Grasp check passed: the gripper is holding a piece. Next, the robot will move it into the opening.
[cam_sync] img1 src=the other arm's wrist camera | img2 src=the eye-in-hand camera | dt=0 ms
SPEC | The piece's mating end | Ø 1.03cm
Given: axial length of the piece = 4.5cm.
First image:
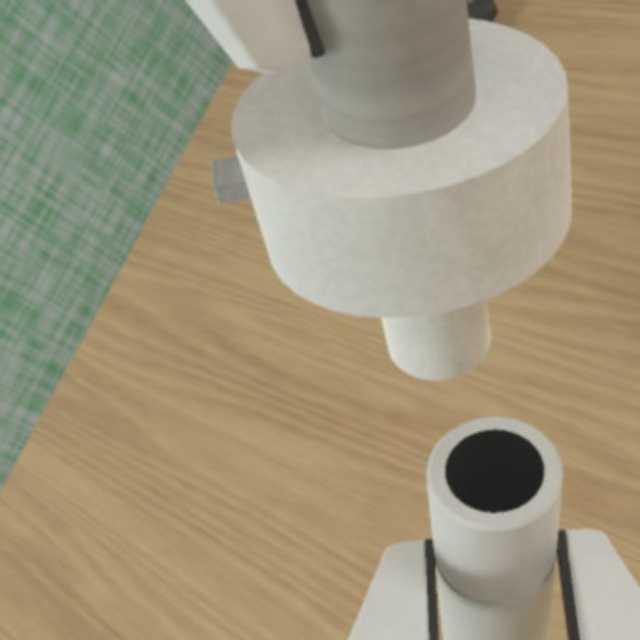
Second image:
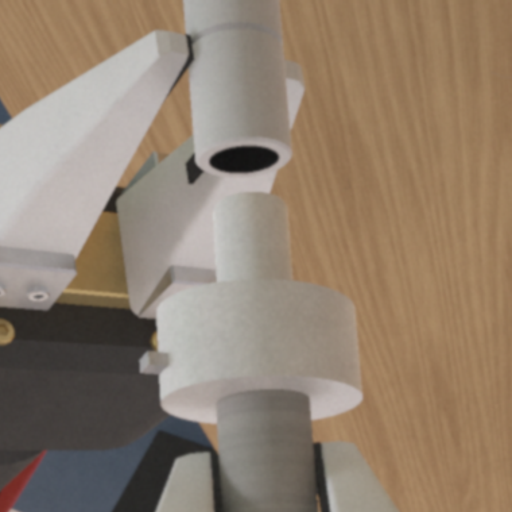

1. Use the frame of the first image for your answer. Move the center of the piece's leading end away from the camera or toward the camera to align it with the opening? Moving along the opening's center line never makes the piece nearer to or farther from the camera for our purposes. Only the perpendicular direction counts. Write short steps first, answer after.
The first image: tip at (440, 343), opening at (494, 470)
The second image: tip at (250, 208), opening at (244, 159)
Let g be the gap along the axis, d the offset away from the first image's camera, and s the offset to the right in the first image
s ≈ -5.1 mm
In the first image it looks 12.7 mm out along the axis: 0.55 g + 0.83 d + 0.03 s = 12.7
In the second image it looks 6.4 mm out along the axis: 0.93 g - 0.32 d + 0.21 s = 6.4
Solving: g = 10.9 mm, d = 8.3 mm
Answer: toward
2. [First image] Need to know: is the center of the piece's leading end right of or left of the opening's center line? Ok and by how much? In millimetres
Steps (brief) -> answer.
Tip at (440, 343), opening at (494, 470)
Gap along the axis ≈ 10.8 mm
Pushed straight in, it lands at (444, 408)
Its miss has a component of 47.4 px left
Scale that way ≈ 9.38 px/mm
Offset = 47.4 / 9.38 = 5.1 mm
Answer: 5.1 mm left
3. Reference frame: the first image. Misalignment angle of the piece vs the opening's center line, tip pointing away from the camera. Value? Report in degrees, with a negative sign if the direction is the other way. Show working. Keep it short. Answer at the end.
If it were straight, the piece would be seen about 40° from end-on
It's seen about 45° from end-on
Its tail end leans 45 - 40 = 5° away from the camera, so its tip points toward the camera
Answer: -5
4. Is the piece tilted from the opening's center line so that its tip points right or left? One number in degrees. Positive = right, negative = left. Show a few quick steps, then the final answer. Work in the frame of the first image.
Tip at (440, 343)
30 mm back along its center line: (394, 74)
If it were straight, that would be at (422, 94)
The difference has a component of 28.0 px left
At about 12.8 px/mm, that's 28.0 / 12.8 = 2.2 mm
Its tail end leans asin(2.2 / 30) = 4° that way, so its tip points right
Answer: 4
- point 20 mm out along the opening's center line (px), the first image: (493, 347)
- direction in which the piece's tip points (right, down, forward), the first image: [0.08, 0.56, 0.82]
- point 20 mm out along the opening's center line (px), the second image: (254, 292)
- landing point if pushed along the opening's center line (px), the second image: (244, 132)
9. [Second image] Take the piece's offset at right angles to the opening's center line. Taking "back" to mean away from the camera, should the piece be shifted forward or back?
back
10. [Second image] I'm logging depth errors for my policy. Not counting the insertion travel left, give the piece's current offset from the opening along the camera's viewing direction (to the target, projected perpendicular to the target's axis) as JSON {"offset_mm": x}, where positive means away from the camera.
{"offset_mm": -9.7}
